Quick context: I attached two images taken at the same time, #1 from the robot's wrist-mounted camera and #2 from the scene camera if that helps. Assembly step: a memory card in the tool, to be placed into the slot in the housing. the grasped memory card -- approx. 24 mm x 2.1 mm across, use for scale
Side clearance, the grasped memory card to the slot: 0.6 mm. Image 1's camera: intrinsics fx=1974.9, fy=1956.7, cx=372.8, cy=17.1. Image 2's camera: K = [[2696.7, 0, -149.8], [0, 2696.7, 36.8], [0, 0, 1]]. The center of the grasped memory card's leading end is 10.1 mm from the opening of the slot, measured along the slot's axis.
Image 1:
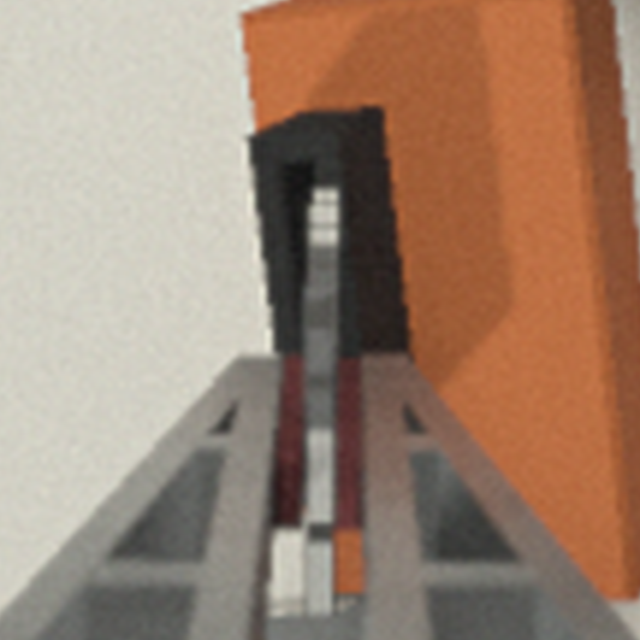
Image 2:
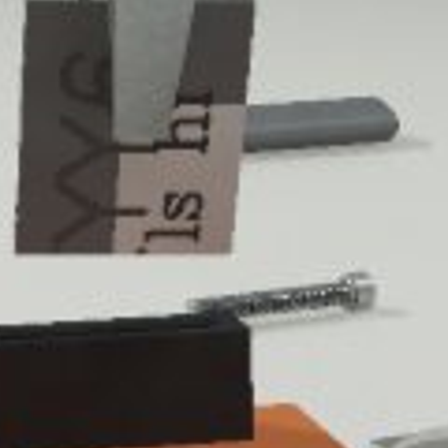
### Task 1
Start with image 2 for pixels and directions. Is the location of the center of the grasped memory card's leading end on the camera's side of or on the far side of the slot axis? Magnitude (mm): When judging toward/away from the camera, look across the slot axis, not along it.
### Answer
5.1 mm to the camera's side
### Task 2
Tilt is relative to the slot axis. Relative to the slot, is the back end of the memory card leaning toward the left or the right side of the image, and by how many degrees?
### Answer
Toward the right side, 3.8 degrees
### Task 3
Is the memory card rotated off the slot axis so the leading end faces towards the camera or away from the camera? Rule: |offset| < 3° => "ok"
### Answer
Away
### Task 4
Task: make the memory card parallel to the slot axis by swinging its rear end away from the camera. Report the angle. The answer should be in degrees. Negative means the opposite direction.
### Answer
20.1
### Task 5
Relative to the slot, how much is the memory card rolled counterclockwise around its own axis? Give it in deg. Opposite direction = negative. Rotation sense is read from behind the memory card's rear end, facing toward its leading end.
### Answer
-7.7
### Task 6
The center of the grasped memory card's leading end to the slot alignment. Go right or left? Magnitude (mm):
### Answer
1.5 mm left
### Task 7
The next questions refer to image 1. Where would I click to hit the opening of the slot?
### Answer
(311, 297)
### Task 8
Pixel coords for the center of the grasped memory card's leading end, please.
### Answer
(324, 325)
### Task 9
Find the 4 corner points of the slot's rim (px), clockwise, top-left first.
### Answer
(278, 165), (310, 163), (344, 428), (311, 428)
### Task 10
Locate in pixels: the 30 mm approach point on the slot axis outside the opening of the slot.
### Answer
(170, 401)
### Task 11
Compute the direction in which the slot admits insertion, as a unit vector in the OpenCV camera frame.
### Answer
[0.34, -0.14, 0.93]
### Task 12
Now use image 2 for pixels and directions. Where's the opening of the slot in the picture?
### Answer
(109, 328)
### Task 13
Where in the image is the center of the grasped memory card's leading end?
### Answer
(122, 251)
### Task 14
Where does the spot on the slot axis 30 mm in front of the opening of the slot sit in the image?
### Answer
(107, 65)
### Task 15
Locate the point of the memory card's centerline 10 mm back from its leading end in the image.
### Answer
(127, 174)
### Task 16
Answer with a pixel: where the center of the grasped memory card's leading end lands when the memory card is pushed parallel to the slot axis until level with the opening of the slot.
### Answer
(122, 340)
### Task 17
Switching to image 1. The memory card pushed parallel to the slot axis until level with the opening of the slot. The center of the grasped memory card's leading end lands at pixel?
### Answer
(364, 294)
